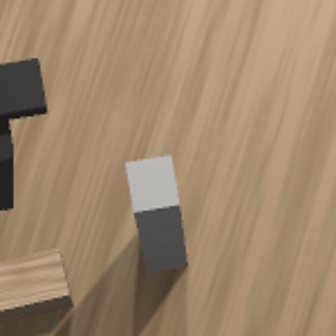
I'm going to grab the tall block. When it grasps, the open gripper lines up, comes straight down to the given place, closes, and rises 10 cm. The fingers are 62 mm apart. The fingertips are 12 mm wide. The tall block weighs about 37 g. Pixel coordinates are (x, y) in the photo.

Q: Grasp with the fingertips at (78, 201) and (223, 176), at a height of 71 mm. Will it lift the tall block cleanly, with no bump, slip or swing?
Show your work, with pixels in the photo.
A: Way in: clear.
The fingers overlap it by 29 mm from their tips.
Width at the pads: 18 mm
Once gripped, the pads press on it head-on.
Weight: about 37 g
Center of mass: (158, 217), 8 mm horizontally from the middle of where it's gripped
The pads can hold that.
Answer: Yes.
